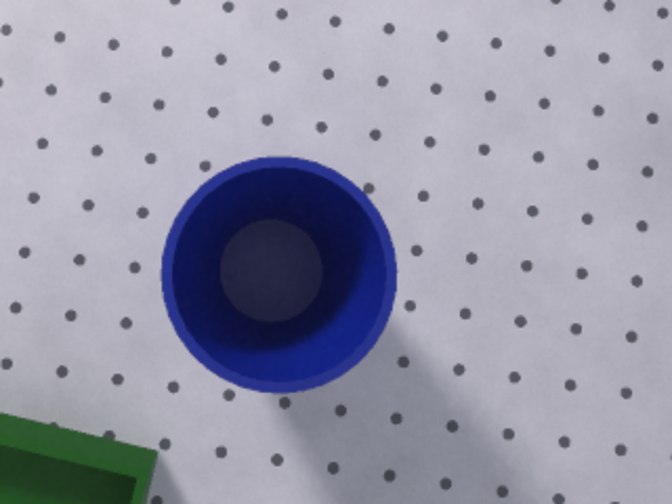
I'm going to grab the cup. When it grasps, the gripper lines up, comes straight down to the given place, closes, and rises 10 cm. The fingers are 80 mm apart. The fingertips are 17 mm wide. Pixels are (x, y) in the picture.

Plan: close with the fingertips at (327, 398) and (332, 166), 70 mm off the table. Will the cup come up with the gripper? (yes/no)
yes
